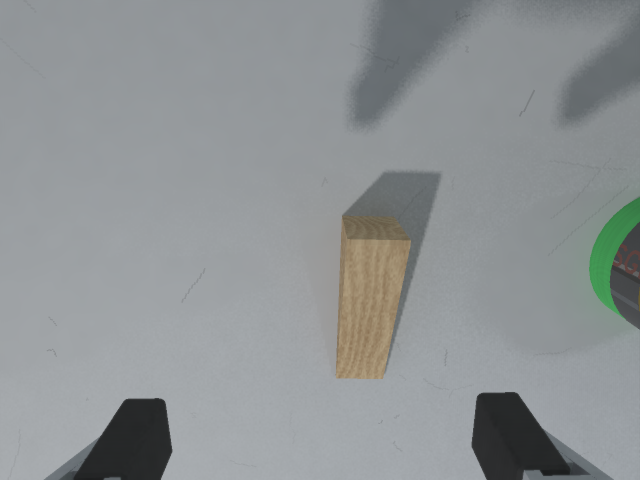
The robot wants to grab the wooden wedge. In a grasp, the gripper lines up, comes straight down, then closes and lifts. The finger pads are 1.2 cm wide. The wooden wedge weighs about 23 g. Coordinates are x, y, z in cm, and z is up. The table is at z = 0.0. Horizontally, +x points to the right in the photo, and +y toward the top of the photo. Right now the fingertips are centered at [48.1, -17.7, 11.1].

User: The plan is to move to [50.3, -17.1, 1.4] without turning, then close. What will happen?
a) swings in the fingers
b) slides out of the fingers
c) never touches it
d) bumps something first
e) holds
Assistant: e

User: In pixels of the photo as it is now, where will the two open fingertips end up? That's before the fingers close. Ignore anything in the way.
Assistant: [294, 253] and [446, 251]

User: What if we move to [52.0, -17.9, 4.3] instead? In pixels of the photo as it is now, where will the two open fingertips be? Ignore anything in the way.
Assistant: [336, 299] and [513, 296]
